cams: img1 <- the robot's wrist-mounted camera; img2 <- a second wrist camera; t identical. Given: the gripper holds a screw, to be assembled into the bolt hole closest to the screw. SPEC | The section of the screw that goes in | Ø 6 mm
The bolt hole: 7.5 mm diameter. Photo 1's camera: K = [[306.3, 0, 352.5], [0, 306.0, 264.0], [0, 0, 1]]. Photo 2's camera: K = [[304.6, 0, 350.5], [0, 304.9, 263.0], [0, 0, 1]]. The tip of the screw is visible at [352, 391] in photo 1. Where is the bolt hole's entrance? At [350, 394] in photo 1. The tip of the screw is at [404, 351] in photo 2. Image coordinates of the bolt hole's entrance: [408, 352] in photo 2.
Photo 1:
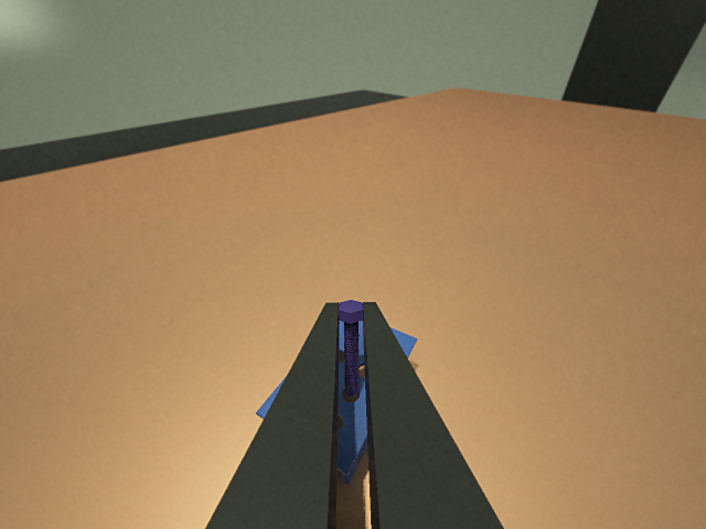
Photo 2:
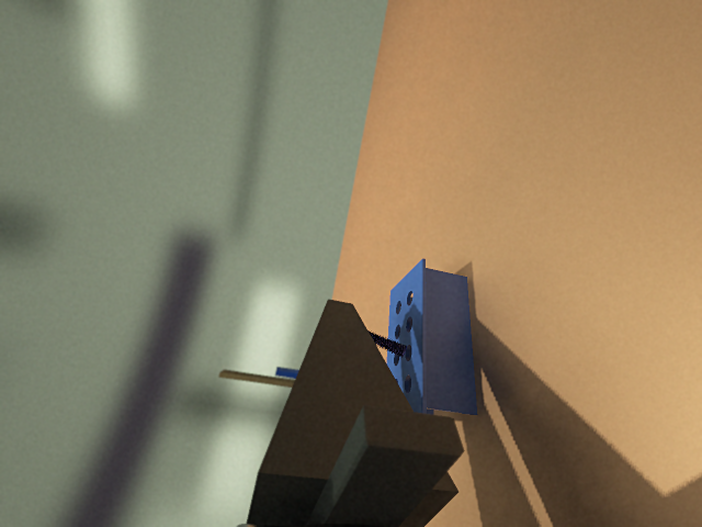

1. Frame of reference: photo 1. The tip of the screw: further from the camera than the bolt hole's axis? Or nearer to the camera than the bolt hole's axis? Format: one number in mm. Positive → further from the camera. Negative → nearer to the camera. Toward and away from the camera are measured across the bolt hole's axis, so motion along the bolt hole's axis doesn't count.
-0.2
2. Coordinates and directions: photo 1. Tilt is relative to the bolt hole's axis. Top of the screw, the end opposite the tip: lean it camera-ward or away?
Camera-ward
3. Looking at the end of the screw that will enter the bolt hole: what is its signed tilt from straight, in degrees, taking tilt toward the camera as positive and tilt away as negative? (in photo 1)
20°
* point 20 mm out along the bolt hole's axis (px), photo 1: [350, 366]
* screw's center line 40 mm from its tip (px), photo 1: [350, 305]
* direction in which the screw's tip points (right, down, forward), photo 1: [0.01, 0.95, 0.32]
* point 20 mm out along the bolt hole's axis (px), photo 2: [366, 345]
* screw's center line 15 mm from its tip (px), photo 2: [373, 338]
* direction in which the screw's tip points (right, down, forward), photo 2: [0.92, 0.37, -0.13]
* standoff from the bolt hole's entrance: 2.2 mm
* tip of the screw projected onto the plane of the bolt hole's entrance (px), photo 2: [409, 352]
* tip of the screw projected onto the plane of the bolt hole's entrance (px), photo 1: [352, 394]
